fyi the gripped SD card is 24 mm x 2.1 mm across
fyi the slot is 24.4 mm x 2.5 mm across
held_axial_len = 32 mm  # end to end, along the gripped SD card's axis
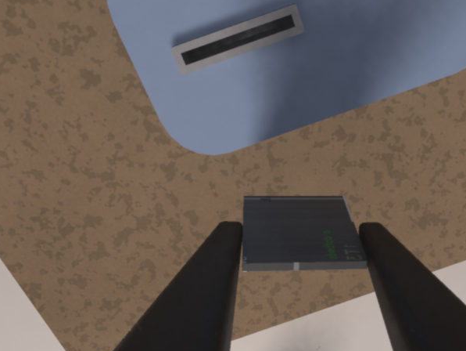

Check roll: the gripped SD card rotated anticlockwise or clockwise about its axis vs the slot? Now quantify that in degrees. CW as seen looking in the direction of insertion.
Clockwise, 21°

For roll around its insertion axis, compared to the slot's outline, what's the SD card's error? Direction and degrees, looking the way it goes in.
Clockwise 21°

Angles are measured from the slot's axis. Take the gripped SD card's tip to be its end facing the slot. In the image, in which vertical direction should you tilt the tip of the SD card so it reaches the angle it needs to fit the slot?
Down

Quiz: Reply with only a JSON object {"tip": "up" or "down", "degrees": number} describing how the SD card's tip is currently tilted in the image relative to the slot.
{"tip": "up", "degrees": 3}

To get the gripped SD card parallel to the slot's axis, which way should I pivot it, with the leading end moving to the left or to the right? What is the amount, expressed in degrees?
0°

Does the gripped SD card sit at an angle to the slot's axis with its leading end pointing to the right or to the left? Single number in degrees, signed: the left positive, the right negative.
0

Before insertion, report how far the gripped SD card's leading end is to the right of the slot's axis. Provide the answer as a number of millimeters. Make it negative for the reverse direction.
10

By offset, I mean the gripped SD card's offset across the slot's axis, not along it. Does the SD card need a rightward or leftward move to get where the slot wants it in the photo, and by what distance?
Leftward, 10 mm

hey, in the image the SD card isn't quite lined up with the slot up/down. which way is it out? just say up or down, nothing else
down

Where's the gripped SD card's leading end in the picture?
(294, 199)

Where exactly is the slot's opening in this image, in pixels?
(238, 40)

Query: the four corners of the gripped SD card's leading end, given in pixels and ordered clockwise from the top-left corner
(243, 195), (344, 195), (343, 203), (243, 203)

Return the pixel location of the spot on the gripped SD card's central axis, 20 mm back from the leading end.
(300, 237)

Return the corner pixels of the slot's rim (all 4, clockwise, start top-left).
(180, 53), (291, 14), (295, 26), (185, 65)

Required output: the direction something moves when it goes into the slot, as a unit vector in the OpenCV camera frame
[-0.14, -0.46, 0.88]

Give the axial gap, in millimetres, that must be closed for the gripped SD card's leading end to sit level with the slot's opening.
Can't tell exactly when looking along the axis: roughly 0 to 5 mm. A side view would settle it.

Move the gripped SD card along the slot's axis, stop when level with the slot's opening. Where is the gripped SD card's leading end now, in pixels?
(294, 199)

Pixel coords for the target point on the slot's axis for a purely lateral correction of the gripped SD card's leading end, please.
(238, 40)

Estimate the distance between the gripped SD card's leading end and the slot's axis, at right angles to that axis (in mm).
37 mm
